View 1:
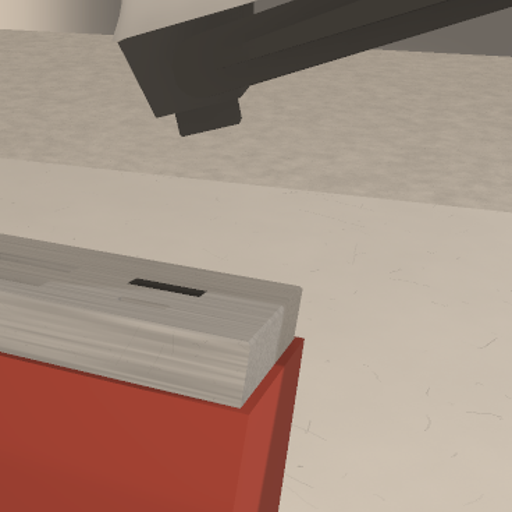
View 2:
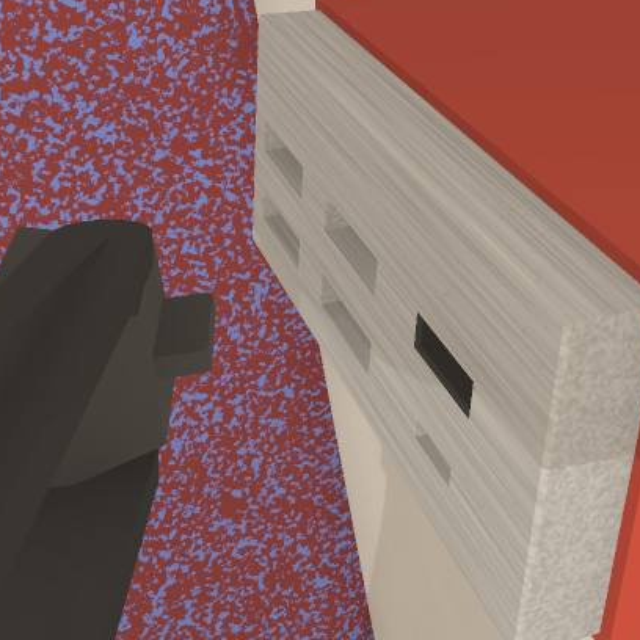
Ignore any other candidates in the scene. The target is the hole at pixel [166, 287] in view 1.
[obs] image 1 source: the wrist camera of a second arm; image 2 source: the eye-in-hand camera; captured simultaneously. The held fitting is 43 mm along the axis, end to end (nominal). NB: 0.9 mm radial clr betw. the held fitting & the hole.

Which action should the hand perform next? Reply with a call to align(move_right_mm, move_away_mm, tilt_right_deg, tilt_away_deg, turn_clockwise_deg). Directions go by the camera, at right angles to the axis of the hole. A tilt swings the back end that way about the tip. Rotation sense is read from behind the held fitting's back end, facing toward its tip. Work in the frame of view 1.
align(-5.1, -12.3, 20, 5, 5)
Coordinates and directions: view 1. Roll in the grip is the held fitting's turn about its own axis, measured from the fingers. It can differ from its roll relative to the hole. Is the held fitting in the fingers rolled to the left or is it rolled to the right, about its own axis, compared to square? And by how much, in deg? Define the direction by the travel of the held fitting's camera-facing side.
9 deg left
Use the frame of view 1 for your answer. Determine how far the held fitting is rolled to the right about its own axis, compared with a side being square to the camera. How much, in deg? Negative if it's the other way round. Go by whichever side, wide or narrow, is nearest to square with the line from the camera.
-12
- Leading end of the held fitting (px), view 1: (211, 129)
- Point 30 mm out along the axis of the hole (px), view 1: (184, 144)
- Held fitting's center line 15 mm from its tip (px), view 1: (195, 58)
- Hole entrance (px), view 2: (442, 363)
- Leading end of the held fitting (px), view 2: (212, 329)
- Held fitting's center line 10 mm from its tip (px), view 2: (127, 342)
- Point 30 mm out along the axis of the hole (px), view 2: (227, 409)
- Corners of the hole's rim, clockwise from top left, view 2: (419, 318), (470, 382), (467, 412), (416, 345)
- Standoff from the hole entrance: 32 mm
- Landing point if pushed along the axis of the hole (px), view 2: (456, 284)
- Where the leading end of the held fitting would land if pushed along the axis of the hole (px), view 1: (191, 276)
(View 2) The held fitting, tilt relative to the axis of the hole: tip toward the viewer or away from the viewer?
Toward
